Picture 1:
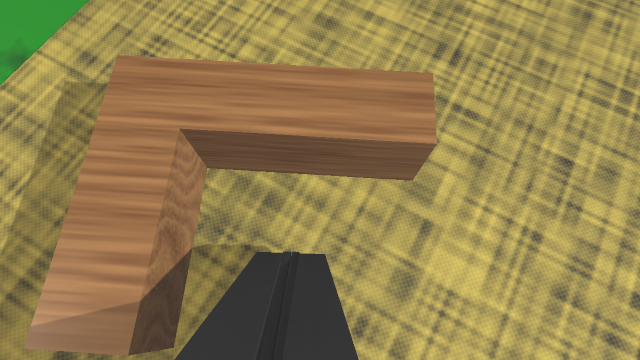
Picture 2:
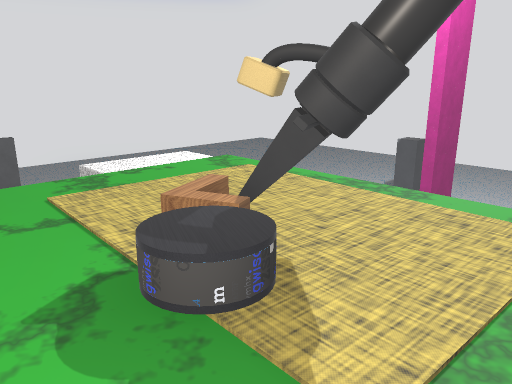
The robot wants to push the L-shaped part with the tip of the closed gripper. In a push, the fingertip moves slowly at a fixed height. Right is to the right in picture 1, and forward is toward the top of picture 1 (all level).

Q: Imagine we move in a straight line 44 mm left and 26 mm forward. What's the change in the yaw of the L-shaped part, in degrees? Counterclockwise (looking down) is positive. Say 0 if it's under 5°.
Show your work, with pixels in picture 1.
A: The push goes from (291, 266) to (145, 175).
In picture 1, it goes mostly left.
The center of mass is at (226, 162). Projected to the push's height, it's at (229, 167).
The push's line passes below the center of mass.
Pushing left, below the center of mass, turns it clockwise.
Answer: -25
